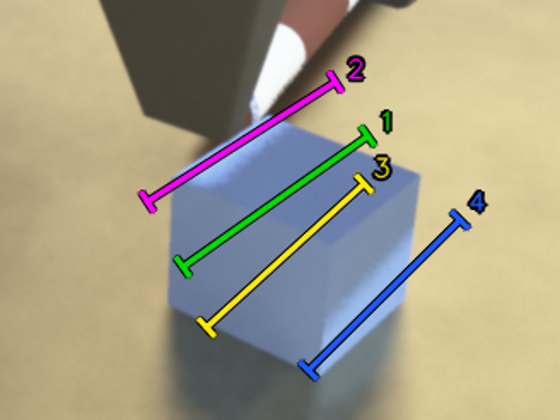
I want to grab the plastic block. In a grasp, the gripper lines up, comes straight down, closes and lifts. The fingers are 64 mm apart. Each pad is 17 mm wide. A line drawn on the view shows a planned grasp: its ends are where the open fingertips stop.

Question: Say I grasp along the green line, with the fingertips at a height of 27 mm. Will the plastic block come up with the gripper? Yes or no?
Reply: Yes
